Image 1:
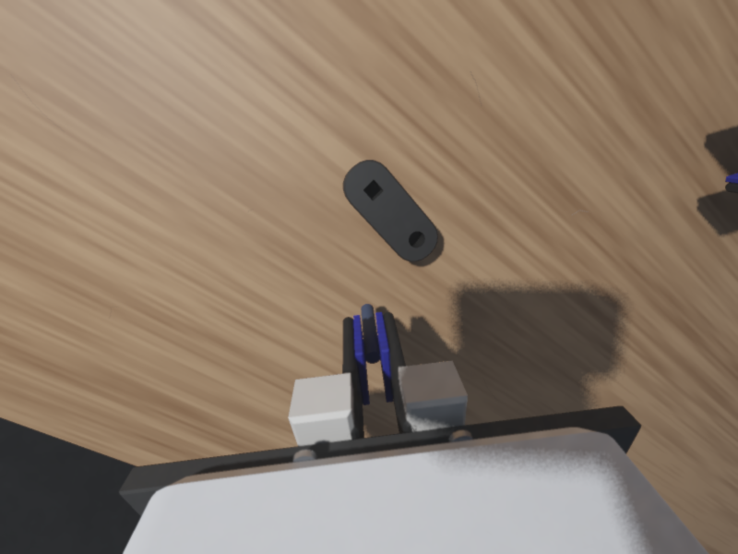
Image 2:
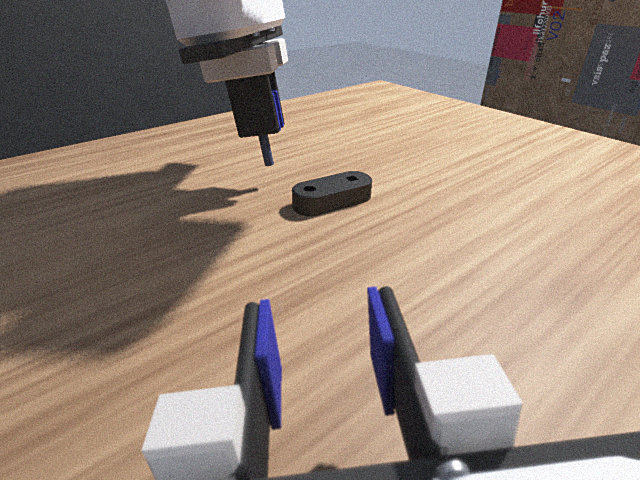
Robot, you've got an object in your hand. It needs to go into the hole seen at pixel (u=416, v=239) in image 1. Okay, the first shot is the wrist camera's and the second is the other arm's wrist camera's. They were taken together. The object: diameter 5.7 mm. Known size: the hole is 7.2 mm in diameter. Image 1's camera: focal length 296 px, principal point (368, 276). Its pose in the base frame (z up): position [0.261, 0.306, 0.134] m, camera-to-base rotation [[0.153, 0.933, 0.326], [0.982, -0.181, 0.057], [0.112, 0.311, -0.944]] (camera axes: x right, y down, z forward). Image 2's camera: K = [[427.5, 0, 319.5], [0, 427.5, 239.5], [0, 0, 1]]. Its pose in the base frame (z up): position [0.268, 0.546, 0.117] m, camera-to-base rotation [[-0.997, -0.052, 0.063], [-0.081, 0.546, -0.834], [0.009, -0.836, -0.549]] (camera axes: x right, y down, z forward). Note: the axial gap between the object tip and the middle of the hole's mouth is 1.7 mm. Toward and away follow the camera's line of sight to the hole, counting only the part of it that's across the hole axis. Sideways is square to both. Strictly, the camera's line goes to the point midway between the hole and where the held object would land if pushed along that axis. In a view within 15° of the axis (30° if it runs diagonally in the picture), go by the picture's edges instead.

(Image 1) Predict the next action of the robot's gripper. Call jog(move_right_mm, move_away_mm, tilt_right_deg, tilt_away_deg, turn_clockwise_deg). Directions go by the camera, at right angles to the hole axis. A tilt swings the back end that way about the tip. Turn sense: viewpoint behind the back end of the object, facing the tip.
jog(34.1, -15.2, 7, -8, 0)
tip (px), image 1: (367, 309)
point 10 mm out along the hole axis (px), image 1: (423, 244)
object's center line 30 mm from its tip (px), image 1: (372, 356)
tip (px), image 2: (269, 164)
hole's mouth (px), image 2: (309, 188)
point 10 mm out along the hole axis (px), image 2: (309, 171)
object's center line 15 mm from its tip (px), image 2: (264, 140)
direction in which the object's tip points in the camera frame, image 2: [0.15, 0.87, 0.47]
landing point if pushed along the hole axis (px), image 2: (269, 167)
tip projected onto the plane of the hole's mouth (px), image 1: (366, 307)
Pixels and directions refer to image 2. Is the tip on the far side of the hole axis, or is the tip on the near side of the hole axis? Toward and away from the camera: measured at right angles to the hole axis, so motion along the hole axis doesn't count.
far side
